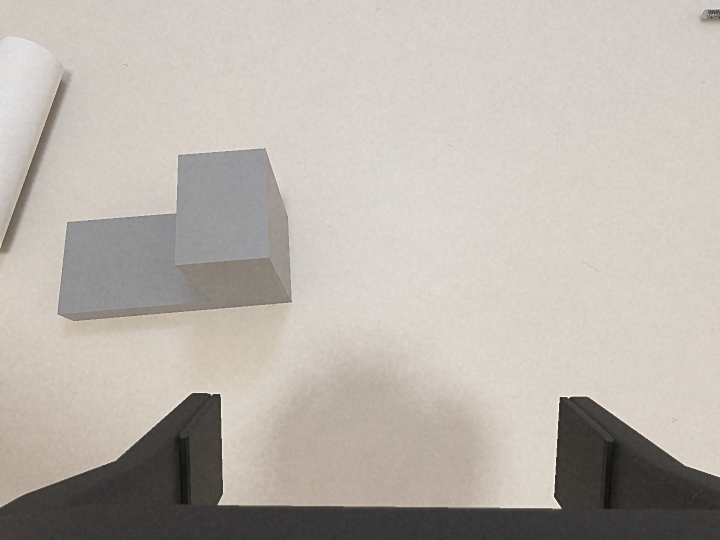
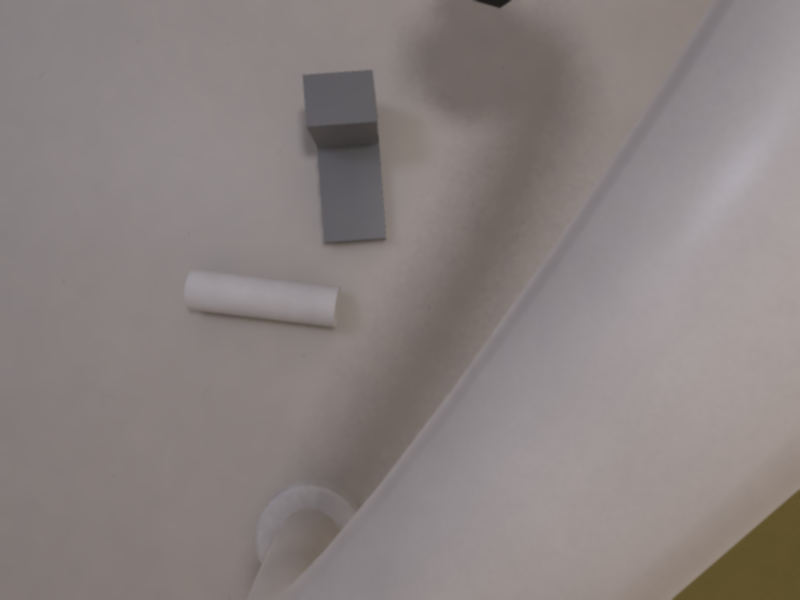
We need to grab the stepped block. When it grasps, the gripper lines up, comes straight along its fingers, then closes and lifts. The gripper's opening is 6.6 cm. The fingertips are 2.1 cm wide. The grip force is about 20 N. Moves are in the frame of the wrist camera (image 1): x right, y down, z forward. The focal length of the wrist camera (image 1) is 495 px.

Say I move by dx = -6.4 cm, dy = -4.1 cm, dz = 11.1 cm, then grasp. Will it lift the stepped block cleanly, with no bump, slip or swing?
Yes.
